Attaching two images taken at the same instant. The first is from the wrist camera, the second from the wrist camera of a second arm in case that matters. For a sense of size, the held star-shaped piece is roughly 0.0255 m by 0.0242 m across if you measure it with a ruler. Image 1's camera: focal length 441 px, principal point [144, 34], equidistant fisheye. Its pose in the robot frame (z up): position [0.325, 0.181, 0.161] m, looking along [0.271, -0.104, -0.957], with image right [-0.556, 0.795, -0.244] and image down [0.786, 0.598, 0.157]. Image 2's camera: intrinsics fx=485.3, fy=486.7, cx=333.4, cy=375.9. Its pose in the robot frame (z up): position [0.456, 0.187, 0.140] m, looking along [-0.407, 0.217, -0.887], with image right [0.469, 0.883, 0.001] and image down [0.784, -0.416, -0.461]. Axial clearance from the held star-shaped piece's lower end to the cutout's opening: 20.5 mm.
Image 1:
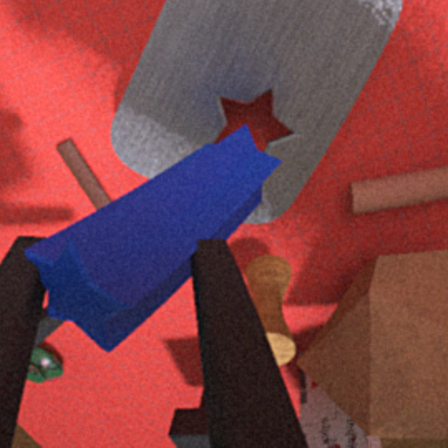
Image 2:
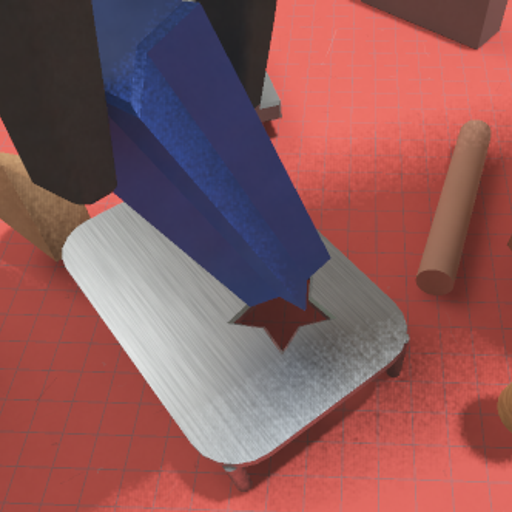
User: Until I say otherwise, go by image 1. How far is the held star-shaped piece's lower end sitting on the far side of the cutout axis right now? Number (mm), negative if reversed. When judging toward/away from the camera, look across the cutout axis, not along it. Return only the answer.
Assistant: 4
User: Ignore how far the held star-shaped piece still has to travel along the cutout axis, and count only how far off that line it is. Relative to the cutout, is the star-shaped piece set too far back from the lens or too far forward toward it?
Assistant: Too far back from the lens, 4 mm.
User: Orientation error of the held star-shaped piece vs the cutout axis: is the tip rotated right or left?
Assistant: Right
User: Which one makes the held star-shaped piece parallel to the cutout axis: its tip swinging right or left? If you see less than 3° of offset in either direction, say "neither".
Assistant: Left
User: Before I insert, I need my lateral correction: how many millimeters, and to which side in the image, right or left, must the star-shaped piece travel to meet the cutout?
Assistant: 2 mm, right
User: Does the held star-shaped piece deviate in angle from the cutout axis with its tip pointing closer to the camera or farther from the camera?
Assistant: Farther
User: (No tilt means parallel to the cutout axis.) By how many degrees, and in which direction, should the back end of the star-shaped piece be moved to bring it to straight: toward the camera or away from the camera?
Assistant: 3.2°, away from the camera
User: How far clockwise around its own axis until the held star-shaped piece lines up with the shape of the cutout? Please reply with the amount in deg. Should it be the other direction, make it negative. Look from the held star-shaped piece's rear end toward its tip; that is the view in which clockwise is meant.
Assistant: 23.2
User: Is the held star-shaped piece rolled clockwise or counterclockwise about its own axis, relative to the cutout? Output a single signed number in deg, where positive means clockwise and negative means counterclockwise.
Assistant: -23.2
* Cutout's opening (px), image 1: [251, 128]
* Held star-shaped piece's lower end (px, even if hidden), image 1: [243, 163]
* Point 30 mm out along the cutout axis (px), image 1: [249, 165]
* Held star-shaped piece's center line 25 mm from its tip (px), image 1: [206, 195]
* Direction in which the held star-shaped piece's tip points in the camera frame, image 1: [0.57, -0.09, 0.82]
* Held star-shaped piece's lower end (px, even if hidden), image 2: [284, 271]
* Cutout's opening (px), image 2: [281, 306]
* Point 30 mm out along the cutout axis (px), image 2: [270, 237]
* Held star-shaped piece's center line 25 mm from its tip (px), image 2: [250, 229]
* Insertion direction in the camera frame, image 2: [0.00, 0.46, 0.89]
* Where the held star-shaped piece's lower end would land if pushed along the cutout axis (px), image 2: [290, 315]
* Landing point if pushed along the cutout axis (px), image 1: [245, 138]
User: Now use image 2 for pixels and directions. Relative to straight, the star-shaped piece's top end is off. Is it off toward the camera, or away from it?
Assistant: toward
